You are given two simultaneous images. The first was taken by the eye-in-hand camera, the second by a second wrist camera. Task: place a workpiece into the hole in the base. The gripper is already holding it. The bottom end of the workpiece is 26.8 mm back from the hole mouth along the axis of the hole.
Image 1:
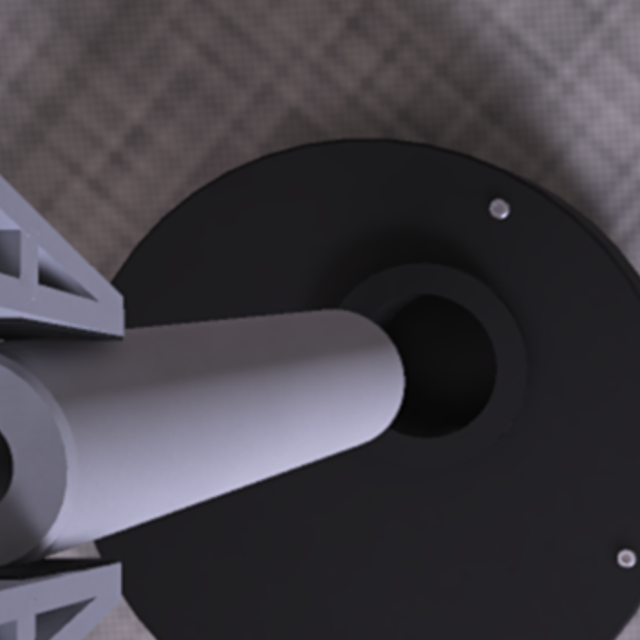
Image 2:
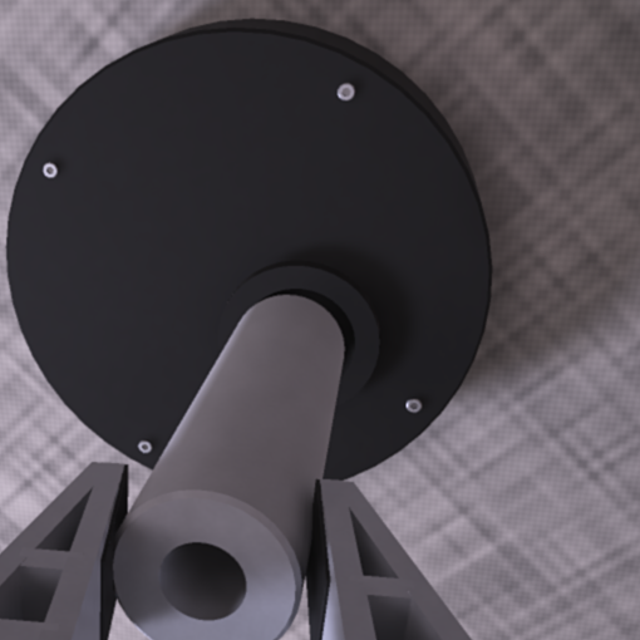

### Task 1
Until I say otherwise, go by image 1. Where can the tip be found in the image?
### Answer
[337, 378]
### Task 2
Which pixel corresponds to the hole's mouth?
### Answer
[424, 366]
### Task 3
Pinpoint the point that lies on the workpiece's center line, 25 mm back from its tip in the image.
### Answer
[276, 392]
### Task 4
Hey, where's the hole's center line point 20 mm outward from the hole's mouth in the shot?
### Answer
[399, 374]
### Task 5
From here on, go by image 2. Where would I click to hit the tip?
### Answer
[288, 348]
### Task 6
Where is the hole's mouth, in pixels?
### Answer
[297, 342]
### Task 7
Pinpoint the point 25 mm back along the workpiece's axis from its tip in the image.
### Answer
[274, 385]
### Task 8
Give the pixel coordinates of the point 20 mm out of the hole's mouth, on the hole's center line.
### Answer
[288, 374]
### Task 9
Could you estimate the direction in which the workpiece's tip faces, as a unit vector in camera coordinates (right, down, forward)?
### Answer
[0.21, -0.32, 0.92]
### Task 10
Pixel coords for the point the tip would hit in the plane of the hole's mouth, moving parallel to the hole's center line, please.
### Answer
[300, 307]
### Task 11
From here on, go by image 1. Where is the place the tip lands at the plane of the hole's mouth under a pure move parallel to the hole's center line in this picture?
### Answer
[376, 367]
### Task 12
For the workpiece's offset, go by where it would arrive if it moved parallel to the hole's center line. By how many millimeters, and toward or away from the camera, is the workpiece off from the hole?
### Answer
9.6 mm away from the camera.
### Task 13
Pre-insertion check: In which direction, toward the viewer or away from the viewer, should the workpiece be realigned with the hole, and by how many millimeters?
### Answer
Toward the viewer, 9.6 mm
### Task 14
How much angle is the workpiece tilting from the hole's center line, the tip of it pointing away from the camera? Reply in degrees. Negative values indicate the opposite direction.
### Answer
-6
